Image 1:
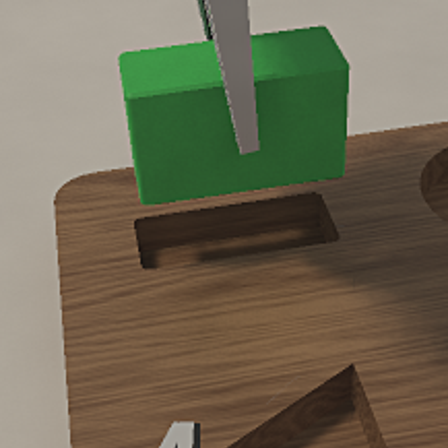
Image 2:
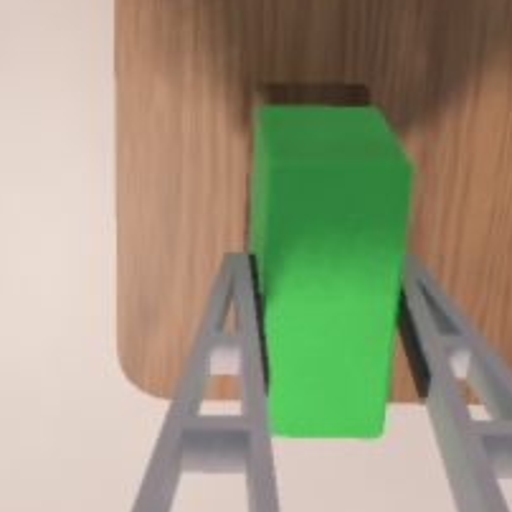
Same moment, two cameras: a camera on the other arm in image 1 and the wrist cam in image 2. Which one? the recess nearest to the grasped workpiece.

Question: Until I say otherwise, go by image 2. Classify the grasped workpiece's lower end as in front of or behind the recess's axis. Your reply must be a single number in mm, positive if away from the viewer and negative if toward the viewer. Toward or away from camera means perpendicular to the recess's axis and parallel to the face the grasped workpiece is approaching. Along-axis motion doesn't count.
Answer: -1.7
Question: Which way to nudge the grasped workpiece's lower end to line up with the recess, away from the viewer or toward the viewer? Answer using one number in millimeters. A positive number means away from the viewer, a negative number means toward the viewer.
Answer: 1.7
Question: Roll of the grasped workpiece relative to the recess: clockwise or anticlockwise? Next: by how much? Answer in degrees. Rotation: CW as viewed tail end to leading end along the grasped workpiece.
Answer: 0°
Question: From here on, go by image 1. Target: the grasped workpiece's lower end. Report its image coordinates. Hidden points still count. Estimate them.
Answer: [236, 169]
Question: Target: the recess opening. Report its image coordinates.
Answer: [234, 229]
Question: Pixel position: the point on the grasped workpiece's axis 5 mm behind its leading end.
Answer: [235, 151]
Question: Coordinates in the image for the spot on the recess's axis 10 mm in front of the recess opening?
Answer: [232, 196]
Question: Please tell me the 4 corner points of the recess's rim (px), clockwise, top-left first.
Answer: [133, 219], [319, 191], [341, 240], [142, 271]
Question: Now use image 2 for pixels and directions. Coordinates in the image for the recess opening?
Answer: [302, 206]
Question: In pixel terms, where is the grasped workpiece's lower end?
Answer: [308, 234]
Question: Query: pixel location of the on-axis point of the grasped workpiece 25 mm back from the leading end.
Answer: [326, 298]
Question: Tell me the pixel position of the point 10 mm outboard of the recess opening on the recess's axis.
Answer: [308, 226]
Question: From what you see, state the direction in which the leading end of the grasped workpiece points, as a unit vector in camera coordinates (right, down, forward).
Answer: [0.01, -0.39, 0.92]
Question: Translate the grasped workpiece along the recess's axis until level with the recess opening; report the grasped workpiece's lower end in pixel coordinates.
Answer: [298, 199]
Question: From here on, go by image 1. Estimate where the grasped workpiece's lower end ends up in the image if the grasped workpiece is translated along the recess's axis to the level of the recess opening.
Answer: [239, 226]
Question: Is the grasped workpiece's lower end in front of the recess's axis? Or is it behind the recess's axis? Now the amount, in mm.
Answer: behind, 1.1 mm
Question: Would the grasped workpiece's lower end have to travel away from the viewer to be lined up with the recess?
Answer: no
